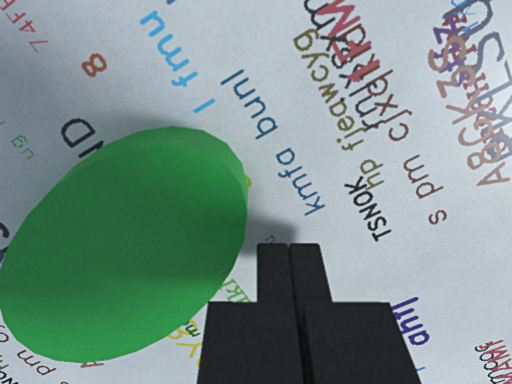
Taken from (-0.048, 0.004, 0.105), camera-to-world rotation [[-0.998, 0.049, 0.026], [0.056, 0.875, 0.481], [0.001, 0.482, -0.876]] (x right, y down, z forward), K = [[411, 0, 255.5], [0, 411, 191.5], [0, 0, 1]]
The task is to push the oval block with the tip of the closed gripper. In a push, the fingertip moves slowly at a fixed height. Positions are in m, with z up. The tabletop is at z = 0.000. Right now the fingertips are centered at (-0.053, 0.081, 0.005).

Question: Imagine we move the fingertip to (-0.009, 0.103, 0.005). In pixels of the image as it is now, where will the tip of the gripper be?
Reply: (154, 314)

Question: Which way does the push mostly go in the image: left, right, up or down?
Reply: left

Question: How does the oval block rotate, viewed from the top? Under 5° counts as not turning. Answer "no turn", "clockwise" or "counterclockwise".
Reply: clockwise
